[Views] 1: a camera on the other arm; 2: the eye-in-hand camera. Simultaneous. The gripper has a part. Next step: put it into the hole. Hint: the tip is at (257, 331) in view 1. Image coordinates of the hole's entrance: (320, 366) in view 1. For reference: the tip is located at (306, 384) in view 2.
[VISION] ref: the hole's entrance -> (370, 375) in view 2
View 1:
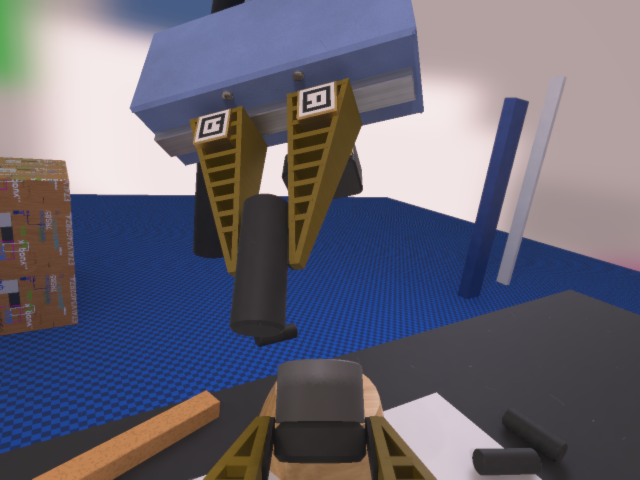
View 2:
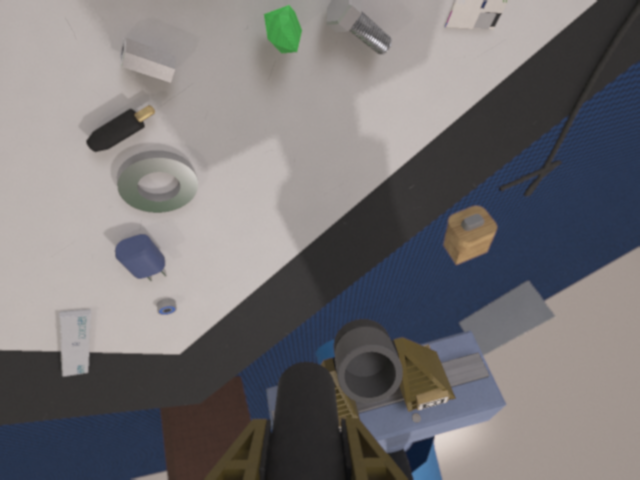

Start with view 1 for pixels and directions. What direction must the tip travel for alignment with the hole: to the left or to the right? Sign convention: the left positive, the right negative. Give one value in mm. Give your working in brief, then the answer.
Tip at (257, 331), hole at (320, 366)
Gap along the axis ≈ 13.5 mm
Pushed straight in, it lands at (253, 373)
Its miss has a component of 65.6 px to the left
Scale that way ≈ 3.26 px/mm
Offset = 65.6 / 3.26 = 20.1 mm
=> -20.1

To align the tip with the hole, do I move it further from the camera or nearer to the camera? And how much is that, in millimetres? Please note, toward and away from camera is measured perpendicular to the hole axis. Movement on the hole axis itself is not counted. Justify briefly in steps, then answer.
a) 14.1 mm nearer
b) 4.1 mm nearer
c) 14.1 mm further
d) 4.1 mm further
View 1: tip at (257, 331), hole at (320, 366)
View 2: tip at (306, 384), hole at (370, 375)
Let g be the gap along the axis, d the offset away from view 1's camera, and s the offset to the right in view 1
s ≈ -20.1 mm
In view 1 it looks 11.3 mm out along the axis: 0.99 g - 0.16 d - 0.01 s = 11.3
In view 2 it looks -2.2 mm out along the axis: 0.56 g - 0.82 d - 0.09 s = -2.2
Solving: g = 13.5 mm, d = 14.1 mm
=> a

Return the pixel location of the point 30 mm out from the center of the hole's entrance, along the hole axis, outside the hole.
(320, 271)

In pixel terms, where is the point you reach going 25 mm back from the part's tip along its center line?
(262, 263)

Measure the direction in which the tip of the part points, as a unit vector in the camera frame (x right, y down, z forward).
[0.00, 0.88, -0.47]

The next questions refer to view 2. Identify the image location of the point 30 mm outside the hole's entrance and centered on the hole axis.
(386, 433)

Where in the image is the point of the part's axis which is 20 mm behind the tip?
(306, 427)

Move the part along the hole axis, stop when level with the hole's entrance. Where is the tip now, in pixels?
(306, 362)
